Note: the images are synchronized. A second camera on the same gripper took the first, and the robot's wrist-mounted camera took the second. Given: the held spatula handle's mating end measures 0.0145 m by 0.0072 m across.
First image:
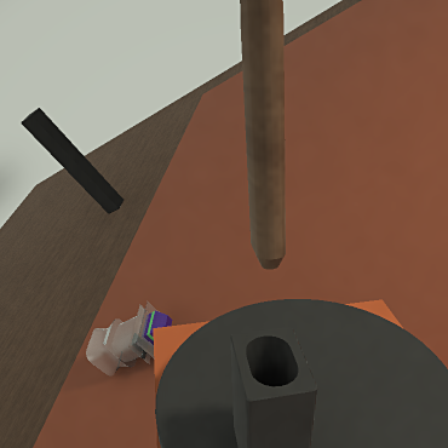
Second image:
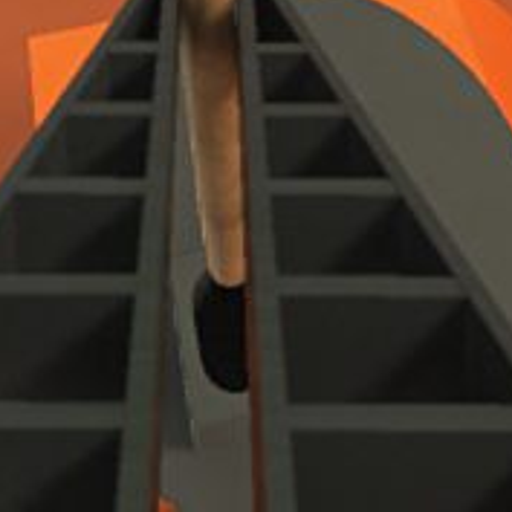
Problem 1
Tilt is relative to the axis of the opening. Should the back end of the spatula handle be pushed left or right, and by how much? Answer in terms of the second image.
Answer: Right, 2.5°
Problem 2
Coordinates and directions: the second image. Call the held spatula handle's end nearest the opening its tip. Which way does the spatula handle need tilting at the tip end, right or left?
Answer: Left
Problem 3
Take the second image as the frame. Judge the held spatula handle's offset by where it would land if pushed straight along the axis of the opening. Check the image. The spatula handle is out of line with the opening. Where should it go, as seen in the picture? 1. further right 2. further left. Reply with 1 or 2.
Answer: 1
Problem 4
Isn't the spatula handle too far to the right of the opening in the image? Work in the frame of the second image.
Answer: No
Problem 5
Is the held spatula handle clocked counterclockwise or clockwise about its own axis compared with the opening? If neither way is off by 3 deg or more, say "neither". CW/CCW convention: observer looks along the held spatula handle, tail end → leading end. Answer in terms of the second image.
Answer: neither
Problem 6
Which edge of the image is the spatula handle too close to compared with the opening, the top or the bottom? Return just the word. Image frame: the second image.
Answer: top
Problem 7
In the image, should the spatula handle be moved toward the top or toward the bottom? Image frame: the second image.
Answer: Bottom
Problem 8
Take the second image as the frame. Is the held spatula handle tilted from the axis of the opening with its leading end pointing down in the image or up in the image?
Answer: Down
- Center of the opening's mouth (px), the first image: (271, 359)
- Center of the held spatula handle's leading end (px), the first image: (268, 262)
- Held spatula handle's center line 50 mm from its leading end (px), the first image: (261, 41)
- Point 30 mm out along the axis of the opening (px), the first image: (274, 270)
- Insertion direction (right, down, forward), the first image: [-0.02, 0.82, 0.57]
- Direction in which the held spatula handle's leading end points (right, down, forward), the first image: [0.03, 0.88, 0.47]
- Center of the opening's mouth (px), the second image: (231, 325)
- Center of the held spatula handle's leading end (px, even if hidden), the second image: (225, 247)
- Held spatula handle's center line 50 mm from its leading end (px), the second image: (214, 105)
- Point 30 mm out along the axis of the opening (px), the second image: (234, 288)
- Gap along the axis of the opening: 28.3 mm
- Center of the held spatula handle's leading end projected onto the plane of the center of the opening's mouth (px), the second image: (223, 285)
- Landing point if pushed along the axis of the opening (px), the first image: (266, 344)
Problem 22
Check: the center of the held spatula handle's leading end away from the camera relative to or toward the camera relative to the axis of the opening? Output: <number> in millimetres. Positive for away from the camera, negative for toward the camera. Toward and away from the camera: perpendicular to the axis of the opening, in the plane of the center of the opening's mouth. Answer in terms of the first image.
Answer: 6.3
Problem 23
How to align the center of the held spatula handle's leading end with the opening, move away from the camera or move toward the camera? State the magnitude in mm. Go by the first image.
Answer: Toward, 6.3 mm
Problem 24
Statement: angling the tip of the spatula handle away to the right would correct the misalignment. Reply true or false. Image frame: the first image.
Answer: false
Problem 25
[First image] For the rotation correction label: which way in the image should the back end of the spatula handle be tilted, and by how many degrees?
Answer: Right, 2.8°
